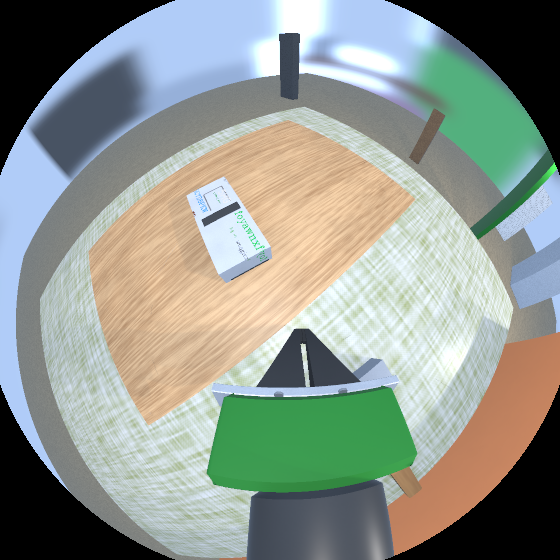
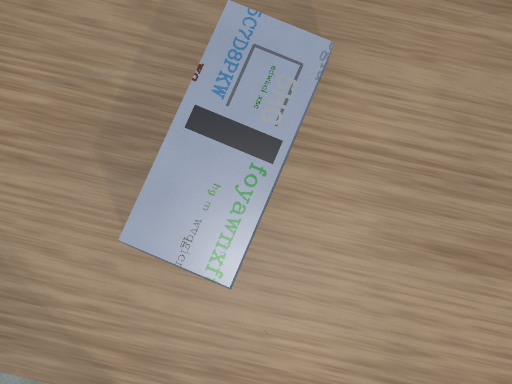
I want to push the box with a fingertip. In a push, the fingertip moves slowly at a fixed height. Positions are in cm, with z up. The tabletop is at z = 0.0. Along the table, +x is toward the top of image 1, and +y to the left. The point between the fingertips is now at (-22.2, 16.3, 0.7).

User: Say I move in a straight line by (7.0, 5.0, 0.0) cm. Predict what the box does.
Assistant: It slides along with almost no turn.

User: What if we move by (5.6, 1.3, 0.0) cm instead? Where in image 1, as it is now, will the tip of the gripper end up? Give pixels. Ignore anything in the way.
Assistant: (284, 266)

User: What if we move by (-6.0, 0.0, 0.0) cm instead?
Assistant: (301, 400)

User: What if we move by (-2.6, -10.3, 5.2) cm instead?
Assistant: (446, 347)
